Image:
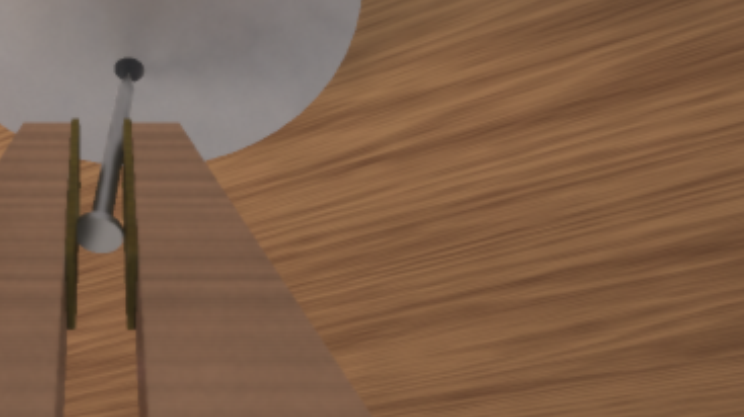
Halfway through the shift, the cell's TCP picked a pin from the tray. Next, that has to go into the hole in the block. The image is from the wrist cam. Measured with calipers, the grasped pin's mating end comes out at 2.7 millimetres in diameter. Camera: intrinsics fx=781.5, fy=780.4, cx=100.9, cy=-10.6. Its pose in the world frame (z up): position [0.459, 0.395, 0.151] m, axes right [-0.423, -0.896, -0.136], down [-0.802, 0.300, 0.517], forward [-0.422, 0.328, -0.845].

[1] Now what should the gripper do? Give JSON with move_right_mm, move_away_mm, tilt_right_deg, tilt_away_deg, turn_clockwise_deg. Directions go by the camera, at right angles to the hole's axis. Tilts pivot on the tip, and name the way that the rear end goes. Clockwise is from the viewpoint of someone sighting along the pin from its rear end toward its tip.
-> {"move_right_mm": 0.0, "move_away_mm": -0.7, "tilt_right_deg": 0, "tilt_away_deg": 0, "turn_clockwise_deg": 0}
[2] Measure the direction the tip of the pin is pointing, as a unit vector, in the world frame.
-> [-0.01, 0.00, -1.00]
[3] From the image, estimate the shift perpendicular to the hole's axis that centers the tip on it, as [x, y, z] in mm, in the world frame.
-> [0.6, -0.3, 0.0]
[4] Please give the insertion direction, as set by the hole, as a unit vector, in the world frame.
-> [0.00, 0.00, -1.00]
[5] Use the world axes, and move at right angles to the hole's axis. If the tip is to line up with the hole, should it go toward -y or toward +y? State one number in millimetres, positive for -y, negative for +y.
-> 0.3
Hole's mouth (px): (129, 69)
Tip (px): (128, 73)
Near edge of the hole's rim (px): (131, 57)
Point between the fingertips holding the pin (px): (101, 152)
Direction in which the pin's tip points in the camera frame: [0.14, -0.51, 0.85]
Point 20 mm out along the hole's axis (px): (112, 163)
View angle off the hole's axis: 38°
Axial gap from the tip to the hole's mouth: 0.2 mm
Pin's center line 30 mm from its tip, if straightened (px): (101, 227)
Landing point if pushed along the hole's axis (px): (128, 73)
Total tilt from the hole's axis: 1°
